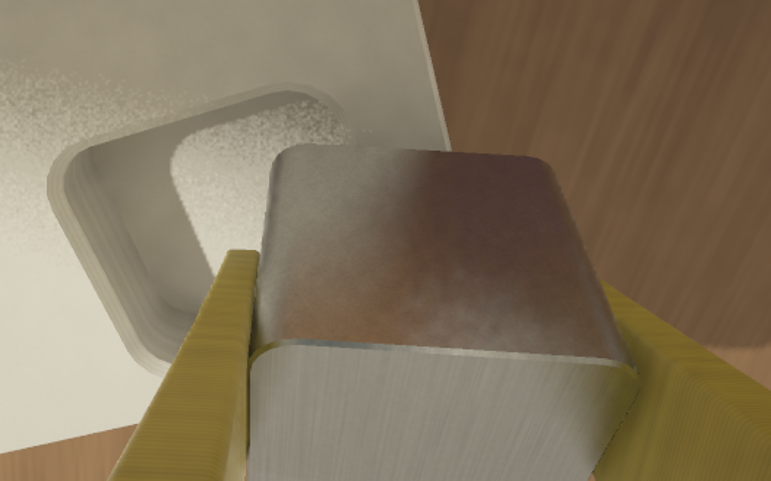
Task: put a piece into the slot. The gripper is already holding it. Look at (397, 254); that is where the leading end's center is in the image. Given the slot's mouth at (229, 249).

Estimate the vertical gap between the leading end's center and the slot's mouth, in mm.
5.6
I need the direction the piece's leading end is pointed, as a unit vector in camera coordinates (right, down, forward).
[0.05, -0.63, 0.78]
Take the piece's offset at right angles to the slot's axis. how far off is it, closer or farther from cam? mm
closer, 2.5 mm
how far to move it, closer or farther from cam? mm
farther, 2.5 mm
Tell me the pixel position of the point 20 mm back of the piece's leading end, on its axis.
(408, 360)
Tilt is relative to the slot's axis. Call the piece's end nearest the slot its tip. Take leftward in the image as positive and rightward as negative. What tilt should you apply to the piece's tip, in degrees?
2°
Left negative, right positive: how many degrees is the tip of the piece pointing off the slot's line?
2°
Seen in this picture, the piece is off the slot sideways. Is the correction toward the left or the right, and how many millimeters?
Toward the left, 26.5 mm
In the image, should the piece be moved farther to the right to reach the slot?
No
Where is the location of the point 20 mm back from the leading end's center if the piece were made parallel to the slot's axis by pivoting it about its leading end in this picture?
(415, 338)
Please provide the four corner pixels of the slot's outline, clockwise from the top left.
(41, 165), (324, 81), (398, 325), (154, 381)
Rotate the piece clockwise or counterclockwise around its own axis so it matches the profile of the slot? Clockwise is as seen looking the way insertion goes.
Counterclockwise
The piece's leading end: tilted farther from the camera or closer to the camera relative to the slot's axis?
Closer
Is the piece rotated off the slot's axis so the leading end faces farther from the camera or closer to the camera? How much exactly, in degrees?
11° closer
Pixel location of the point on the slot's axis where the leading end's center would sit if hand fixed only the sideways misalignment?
(225, 268)
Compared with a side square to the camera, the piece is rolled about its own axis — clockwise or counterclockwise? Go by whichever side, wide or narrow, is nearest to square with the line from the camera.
Clockwise
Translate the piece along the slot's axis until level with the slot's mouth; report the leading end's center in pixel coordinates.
(393, 236)
